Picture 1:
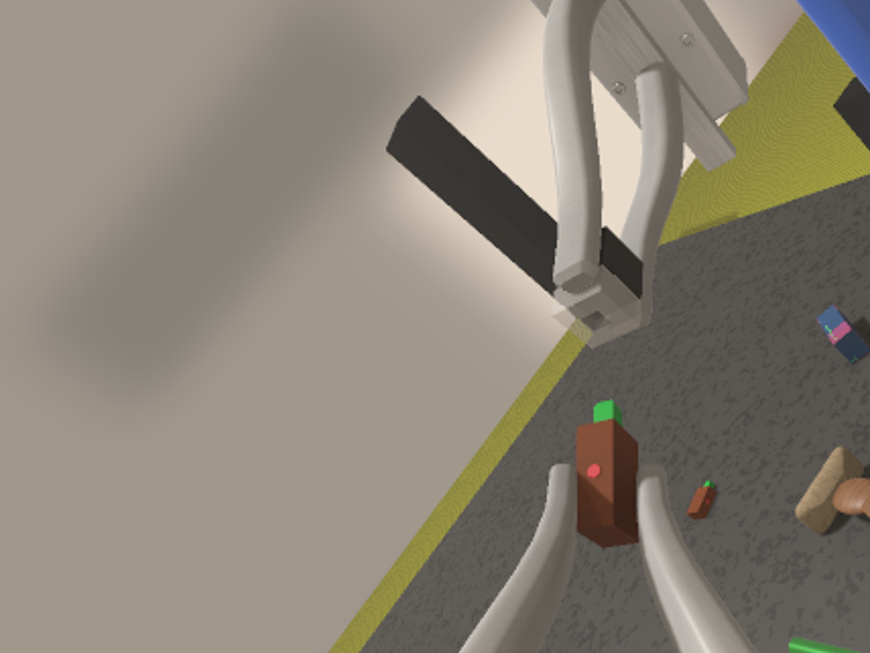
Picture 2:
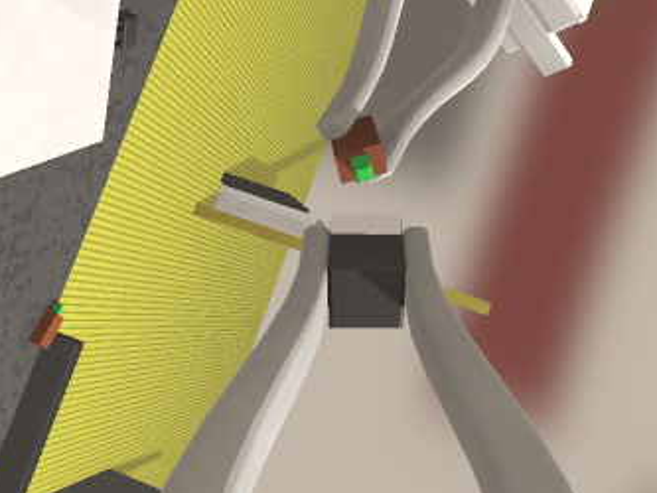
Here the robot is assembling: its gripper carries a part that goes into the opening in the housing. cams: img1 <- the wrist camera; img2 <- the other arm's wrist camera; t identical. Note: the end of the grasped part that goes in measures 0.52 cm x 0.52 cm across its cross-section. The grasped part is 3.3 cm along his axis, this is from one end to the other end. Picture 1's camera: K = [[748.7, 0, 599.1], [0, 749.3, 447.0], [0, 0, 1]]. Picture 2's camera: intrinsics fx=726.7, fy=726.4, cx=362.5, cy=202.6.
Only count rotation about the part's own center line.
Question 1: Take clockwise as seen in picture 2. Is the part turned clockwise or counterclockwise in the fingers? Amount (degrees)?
clockwise, 26 degrees
